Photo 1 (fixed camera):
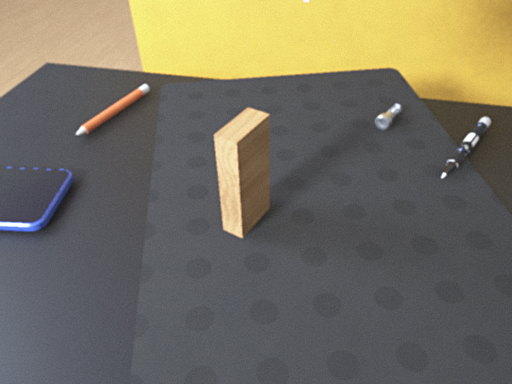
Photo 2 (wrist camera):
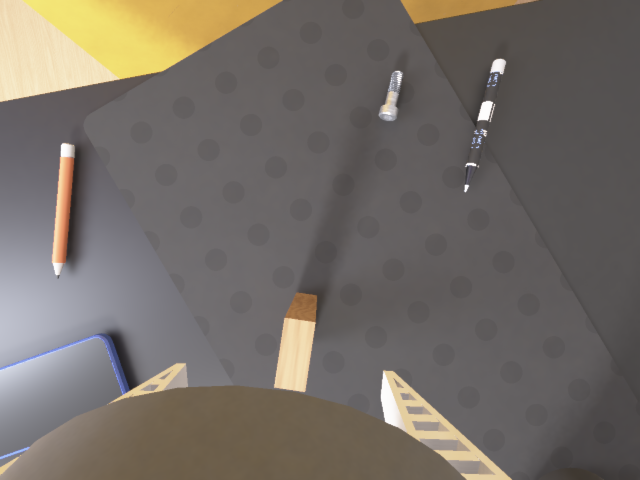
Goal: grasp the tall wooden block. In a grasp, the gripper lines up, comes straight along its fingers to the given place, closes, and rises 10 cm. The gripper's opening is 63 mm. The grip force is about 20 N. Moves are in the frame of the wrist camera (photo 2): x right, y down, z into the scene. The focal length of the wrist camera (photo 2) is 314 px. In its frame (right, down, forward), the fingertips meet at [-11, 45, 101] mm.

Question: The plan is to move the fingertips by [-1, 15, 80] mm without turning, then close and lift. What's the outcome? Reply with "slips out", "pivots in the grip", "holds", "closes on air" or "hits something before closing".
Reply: closes on air

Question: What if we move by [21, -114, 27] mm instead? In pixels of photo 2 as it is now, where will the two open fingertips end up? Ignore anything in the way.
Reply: [265, 69] and [419, 74]

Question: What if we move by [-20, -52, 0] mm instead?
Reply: [123, 217] and [318, 223]

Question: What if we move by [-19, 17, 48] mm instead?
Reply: [190, 369] and [323, 374]

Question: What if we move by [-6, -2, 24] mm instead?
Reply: [196, 346] and [354, 351]
